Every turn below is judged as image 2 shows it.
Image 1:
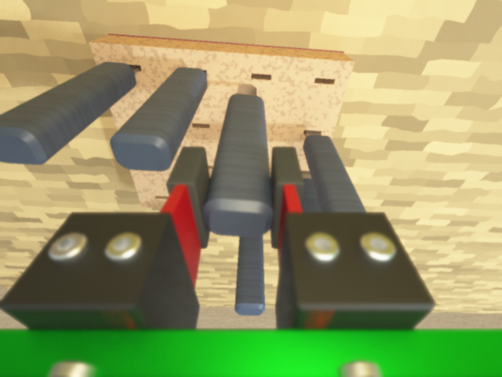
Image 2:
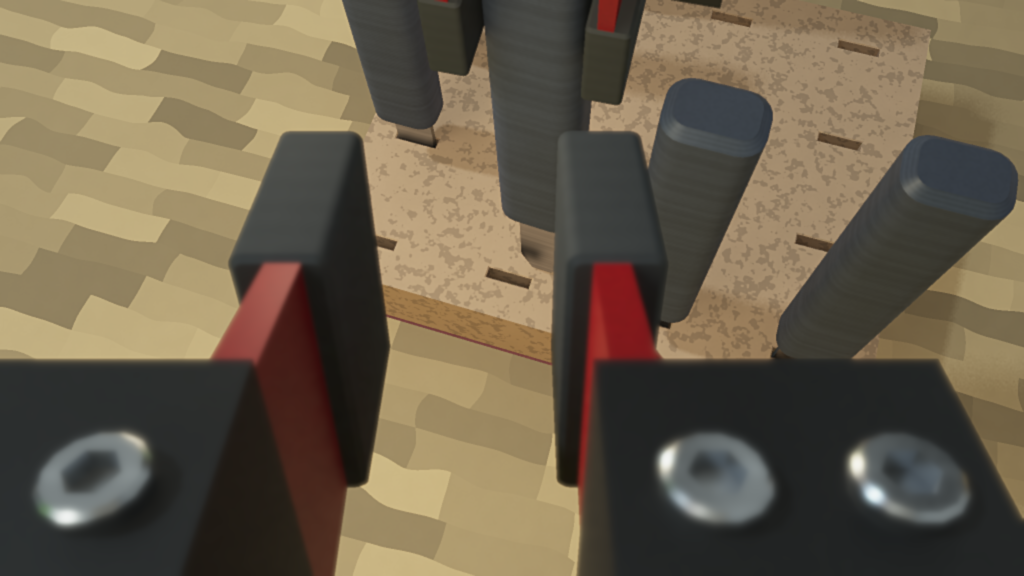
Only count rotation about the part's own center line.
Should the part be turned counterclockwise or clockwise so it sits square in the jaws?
Counterclockwise
